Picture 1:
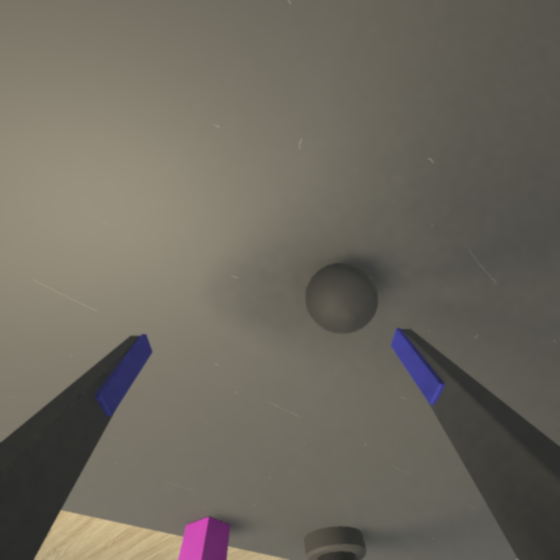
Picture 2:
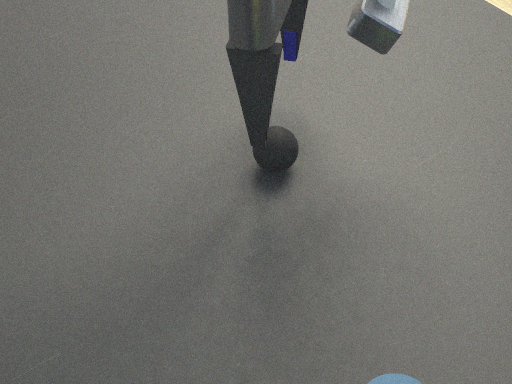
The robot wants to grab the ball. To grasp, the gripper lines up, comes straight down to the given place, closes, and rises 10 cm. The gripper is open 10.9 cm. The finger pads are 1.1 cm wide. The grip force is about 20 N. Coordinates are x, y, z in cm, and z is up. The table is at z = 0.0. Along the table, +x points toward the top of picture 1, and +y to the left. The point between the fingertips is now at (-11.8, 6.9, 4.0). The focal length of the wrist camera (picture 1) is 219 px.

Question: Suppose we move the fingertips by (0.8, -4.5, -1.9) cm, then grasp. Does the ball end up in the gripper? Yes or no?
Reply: Yes

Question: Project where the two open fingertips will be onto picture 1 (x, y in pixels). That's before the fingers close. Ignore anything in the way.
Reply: (253, 302) and (462, 298)

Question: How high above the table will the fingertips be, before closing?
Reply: 2.1 cm
